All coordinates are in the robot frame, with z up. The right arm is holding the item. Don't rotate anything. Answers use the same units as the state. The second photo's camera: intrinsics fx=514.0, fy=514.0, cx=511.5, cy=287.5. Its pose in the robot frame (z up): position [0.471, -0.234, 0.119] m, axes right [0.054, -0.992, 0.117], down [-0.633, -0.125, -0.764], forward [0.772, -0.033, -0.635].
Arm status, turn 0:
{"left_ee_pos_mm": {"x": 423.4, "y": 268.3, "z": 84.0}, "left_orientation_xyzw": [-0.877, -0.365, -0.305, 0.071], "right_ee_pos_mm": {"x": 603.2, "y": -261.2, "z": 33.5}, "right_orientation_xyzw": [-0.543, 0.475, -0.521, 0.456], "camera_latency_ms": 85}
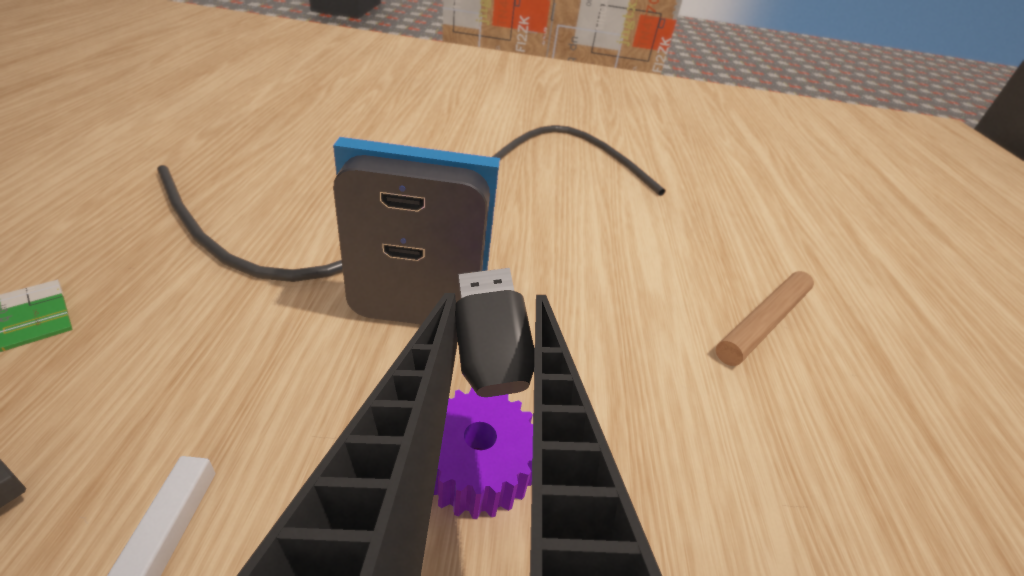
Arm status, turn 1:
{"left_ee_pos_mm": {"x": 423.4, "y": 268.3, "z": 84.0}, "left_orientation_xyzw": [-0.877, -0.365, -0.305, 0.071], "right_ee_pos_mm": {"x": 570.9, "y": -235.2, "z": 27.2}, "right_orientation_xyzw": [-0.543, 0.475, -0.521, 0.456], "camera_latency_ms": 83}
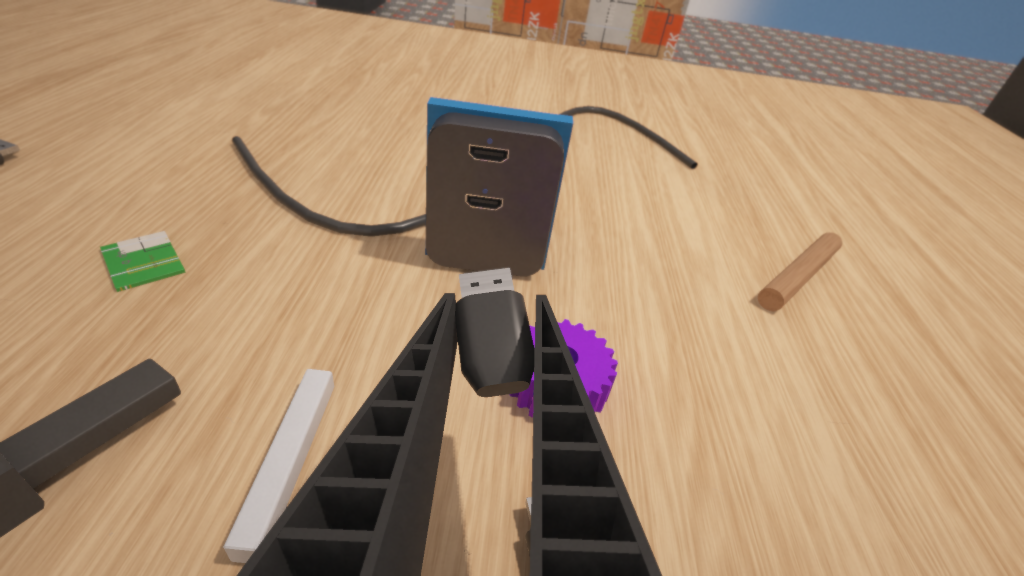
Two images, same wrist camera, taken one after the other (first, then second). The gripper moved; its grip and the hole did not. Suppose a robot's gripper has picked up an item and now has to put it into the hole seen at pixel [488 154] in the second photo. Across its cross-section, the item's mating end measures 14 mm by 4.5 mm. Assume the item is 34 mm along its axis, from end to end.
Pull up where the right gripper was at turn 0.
{"x": 603.2, "y": -261.2, "z": 33.5}
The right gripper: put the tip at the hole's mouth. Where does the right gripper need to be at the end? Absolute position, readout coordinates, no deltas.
{"x": 643.5, "y": -229.6, "z": 28.5}
